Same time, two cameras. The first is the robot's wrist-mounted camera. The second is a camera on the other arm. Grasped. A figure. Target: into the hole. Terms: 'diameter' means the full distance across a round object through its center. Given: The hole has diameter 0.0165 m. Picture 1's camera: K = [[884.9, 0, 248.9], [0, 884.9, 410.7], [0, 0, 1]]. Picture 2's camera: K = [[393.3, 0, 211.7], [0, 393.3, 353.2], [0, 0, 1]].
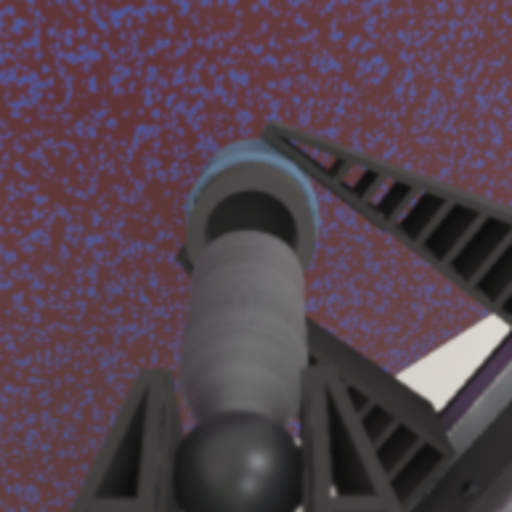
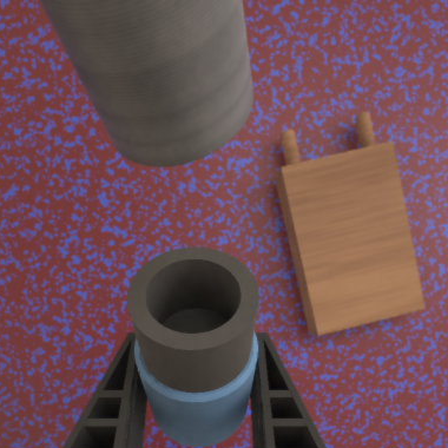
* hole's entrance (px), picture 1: (250, 238)
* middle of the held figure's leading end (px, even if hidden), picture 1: (247, 279)
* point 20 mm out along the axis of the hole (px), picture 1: (249, 263)
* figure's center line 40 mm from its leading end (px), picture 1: (239, 460)
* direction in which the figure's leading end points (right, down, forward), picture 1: [0.02, -0.60, 0.80]
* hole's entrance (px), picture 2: (193, 294)
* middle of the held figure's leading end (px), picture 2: (180, 114)
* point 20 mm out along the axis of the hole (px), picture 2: (187, 193)
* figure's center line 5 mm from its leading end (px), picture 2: (165, 66)
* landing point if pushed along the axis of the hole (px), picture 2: (192, 294)
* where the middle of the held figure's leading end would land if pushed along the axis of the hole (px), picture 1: (250, 239)
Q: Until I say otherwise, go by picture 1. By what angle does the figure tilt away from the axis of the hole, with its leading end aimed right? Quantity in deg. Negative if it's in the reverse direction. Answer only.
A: 0
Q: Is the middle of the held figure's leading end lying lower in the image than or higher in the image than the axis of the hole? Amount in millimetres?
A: 0 mm
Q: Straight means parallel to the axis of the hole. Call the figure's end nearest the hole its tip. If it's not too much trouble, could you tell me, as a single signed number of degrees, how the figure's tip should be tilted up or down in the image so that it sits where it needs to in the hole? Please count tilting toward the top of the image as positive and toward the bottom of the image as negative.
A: -15°
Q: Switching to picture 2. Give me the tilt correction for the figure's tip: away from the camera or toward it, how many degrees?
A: Toward the camera, 8°
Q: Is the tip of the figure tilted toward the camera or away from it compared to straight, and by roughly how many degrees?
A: Away from the camera, 8°
